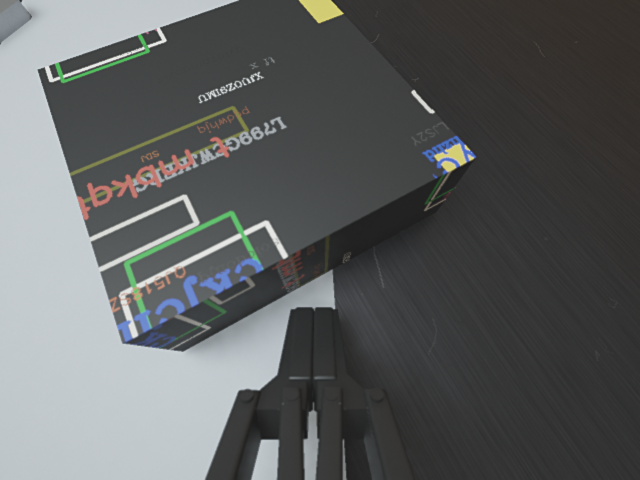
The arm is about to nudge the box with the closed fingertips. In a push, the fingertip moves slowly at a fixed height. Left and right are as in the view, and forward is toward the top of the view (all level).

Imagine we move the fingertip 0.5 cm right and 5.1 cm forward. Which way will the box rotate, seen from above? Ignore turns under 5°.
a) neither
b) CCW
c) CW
b
